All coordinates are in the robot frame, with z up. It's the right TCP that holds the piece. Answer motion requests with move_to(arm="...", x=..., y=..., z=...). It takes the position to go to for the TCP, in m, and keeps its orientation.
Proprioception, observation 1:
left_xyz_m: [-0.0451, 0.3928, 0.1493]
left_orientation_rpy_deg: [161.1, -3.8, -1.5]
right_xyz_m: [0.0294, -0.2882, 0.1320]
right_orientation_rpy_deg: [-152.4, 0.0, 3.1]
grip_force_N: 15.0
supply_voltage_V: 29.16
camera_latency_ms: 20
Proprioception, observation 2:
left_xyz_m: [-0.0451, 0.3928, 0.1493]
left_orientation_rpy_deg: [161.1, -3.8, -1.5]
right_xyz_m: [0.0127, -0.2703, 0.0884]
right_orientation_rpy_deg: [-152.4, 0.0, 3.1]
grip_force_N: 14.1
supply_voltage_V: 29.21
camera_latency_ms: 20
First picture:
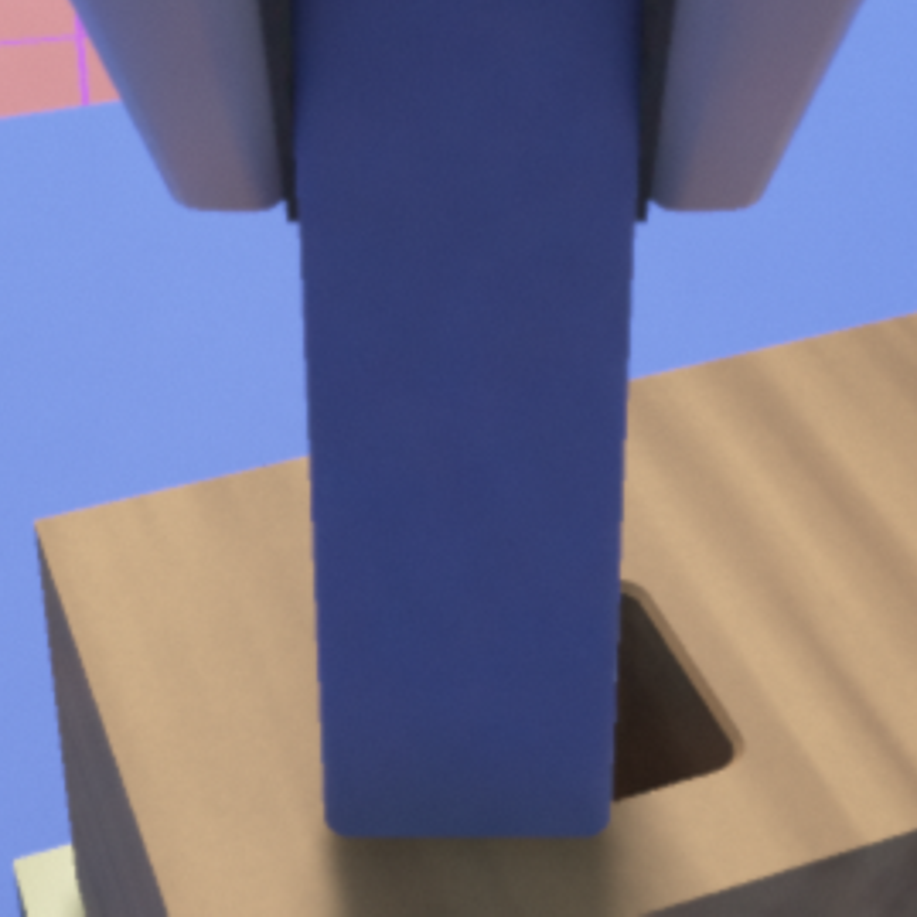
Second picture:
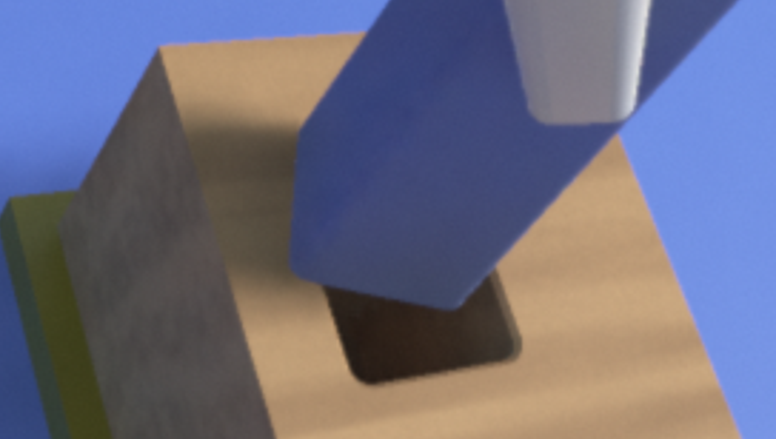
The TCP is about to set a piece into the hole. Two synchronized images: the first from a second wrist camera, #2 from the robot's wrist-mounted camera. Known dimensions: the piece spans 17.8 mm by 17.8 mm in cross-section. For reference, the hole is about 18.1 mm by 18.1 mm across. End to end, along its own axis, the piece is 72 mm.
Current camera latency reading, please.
20 ms
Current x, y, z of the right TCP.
[0.0127, -0.2703, 0.0884]
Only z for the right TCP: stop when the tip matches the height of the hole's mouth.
move_to(arm="right", x=0.0127, y=-0.2703, z=0.0873)
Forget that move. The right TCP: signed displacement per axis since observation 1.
[-0.0167, 0.0179, -0.0436]
